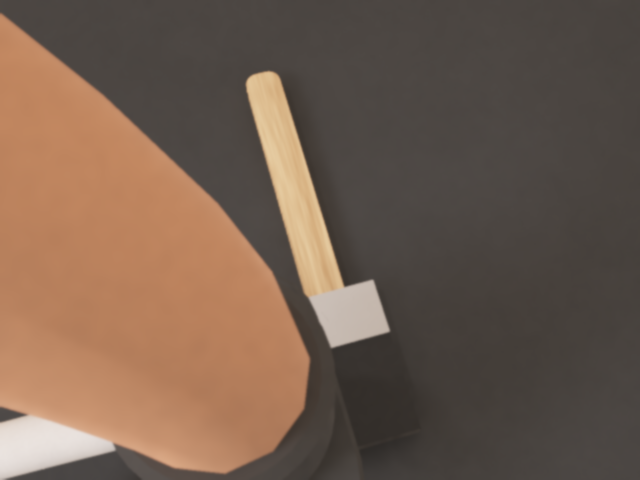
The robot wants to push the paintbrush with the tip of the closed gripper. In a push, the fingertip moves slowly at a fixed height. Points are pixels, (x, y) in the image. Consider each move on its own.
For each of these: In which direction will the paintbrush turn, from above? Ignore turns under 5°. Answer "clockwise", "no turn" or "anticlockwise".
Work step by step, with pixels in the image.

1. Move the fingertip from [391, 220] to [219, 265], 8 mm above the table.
Center of mass: [321, 283]
Looking along the push, its line passes 22 mm right of the center of mass.
Pushing on the right turns it counterclockwise.
Answer: anticlockwise

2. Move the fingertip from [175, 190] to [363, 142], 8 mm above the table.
Center of mass: [321, 283]
Looking along the push, its line passes 68 mm left of the center of mass.
Pushing on the left turns it clockwise.
Answer: clockwise

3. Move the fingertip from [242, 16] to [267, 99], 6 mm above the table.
Center of mass: [321, 283]
The line of the push goes through the center of mass.
That leaves almost no lever to turn it.
Answer: no turn

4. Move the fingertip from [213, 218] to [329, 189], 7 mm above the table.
Center of mass: [321, 283]
Looking along the push, its line passes 47 mm left of the center of mass.
Pushing on the left turns it clockwise.
Answer: clockwise

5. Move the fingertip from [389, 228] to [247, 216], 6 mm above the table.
Center of mass: [321, 283]
Looking along the push, its line passes 32 mm right of the center of mass.
Pushing on the right turns it counterclockwise.
Answer: anticlockwise

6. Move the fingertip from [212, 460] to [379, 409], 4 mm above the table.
Center of mass: [321, 283]
Looking along the push, its line passes 64 mm right of the center of mass.
Pushing on the right turns it counterclockwise.
Answer: anticlockwise
